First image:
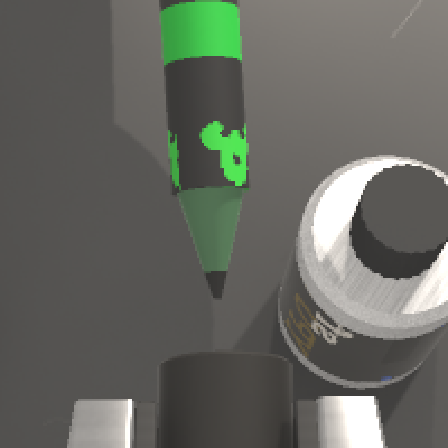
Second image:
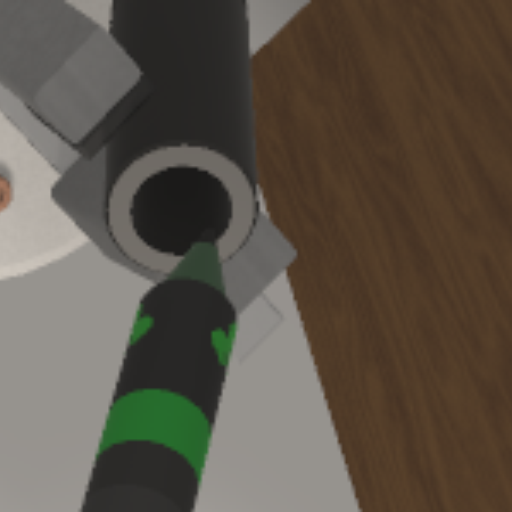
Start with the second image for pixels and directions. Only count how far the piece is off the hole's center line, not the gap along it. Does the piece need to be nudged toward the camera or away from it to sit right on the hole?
Away from it
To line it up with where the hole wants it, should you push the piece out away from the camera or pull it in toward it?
Push out
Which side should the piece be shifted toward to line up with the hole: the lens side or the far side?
the far side
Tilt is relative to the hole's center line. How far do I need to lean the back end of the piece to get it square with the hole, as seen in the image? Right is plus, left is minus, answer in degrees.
10°
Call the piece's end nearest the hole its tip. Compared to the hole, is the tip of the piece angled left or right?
Right.
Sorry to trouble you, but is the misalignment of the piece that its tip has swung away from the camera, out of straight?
No
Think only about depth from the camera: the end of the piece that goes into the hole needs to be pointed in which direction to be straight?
Away from the camera
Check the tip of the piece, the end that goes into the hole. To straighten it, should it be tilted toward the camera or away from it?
Away from it
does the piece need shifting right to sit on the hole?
no
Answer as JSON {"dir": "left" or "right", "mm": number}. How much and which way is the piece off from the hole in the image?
{"dir": "right", "mm": 2.6}
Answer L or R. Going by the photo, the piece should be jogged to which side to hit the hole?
L
